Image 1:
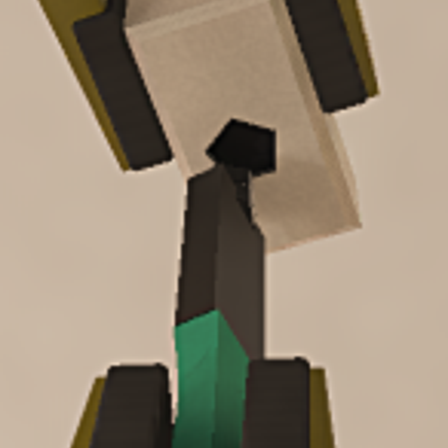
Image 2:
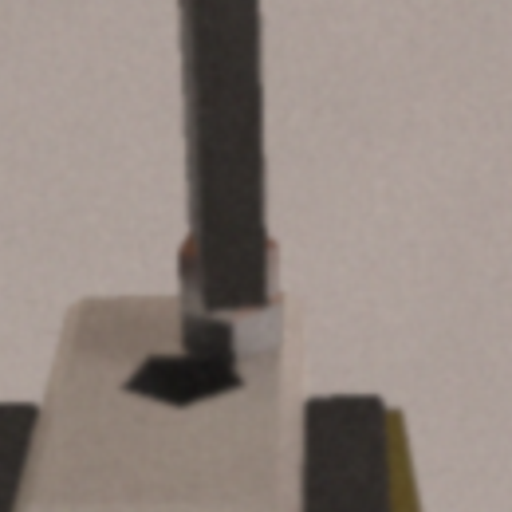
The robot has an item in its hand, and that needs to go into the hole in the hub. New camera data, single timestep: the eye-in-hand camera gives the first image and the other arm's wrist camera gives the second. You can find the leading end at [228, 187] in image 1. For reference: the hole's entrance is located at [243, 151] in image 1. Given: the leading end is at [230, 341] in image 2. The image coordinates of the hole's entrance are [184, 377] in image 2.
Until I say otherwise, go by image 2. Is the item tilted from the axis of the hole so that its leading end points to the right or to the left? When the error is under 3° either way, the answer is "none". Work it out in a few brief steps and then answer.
Leading end at [230, 341]
20 mm back along its center line: [221, 109]
If it were straight, that would be at [217, 108]
The difference has a component of 4.1 px to the right
At about 13.02 px/mm, that's 4.1 / 13.02 = 0.3 mm
Its tail end leans asin(0.3 / 20) = 1° that way, so its leading end points to the left
So: none
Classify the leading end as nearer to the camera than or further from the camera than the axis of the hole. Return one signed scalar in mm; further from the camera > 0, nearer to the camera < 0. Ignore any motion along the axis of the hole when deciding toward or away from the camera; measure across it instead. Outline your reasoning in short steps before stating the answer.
Image 2: leading end at [230, 341], hole at [184, 377]
Image 1: leading end at [228, 187], hole at [243, 151]
Let g be the gap along the axis, d the offset away from image 2's camera, and s the offset to the right in image 2
s ≈ 3.9 mm
In image 2 it looks 2.7 mm out along the axis: 0.89 g + 0.45 d - 0.01 s = 2.7
In image 1 it looks 4.9 mm out along the axis: 0.46 g + 0.82 d + 0.33 s = 4.9
Solving: g = 1.2 mm, d = 3.7 mm
So: +3.7
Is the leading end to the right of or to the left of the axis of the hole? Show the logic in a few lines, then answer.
Leading end at [230, 341], hole at [184, 377]
Gap along the axis ≈ 1.1 mm
Pushed straight in, it lands at [230, 354]
Its miss has a component of 48.0 px to the right
Scale that way ≈ 12.46 px/mm
Offset = 48.0 / 12.46 = 3.9 mm
So: right
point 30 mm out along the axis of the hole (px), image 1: [244, 267]
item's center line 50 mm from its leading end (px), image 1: [217, 404]
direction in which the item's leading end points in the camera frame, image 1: [0.06, -0.53, 0.85]
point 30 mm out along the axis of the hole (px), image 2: [160, 15]
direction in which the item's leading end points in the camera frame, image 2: [0.06, 0.91, 0.42]
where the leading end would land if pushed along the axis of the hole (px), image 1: [228, 183]
